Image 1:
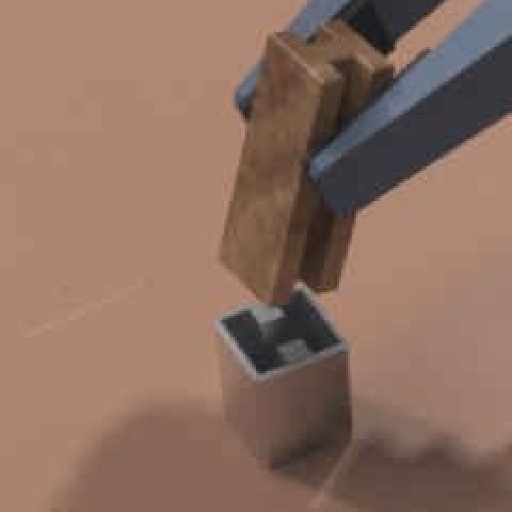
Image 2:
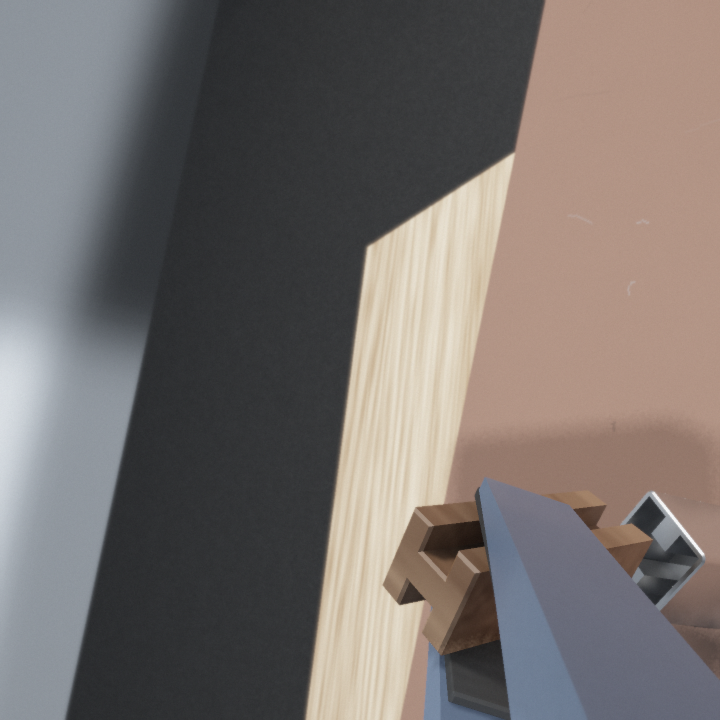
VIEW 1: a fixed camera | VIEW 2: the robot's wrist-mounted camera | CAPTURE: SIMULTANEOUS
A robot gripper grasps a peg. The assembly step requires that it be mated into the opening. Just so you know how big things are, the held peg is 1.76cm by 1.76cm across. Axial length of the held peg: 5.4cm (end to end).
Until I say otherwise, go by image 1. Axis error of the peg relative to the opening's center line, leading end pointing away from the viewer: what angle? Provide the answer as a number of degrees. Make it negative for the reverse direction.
-5
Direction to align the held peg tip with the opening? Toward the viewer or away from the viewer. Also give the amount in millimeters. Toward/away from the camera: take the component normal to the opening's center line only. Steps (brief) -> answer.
Image 1: leading end at [277, 276], opening at [280, 331]
Image 2: leading end at [603, 546], opening at [647, 554]
Let g be the gap along the axis, d the offset away from image 1's camera, and s the offset to the right in image 1
s ≈ 0.3 mm
In image 1 it looks 11.1 mm out along the axis: 0.73 g + 0.68 d = 11.1
In image 2 it looks 9.1 mm out along the axis: 0.65 g - 0.68 d - 0.34 s = 9.1
Solving: g = 14.7 mm, d = 0.5 mm
Answer: toward, 0.5 mm
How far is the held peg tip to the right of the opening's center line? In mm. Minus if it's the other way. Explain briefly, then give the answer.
Leading end at [277, 276], opening at [280, 331]
Gap along the axis ≈ 14.7 mm
Pushed straight in, it lands at [281, 329]
Its miss has a component of 1.3 px to the right
Scale that way ≈ 4.86 px/mm
Offset = 1.3 / 4.86 = 0.3 mm
Answer: 0.3
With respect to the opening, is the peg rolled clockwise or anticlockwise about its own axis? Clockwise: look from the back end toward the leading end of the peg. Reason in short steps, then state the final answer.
Across its leading end, its midline runs from [244, 285] to [309, 267]
Matched to the opening, that would run from [240, 281] to [312, 271]
So it's rolled about 10° anticlockwise
Answer: anticlockwise
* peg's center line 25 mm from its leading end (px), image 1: [301, 175]
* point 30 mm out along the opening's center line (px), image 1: [270, 221]
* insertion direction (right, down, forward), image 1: [0.02, 0.69, 0.73]
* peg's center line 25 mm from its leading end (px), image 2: [531, 560]
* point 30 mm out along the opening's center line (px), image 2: [548, 537]
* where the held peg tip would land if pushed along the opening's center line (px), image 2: [649, 554]
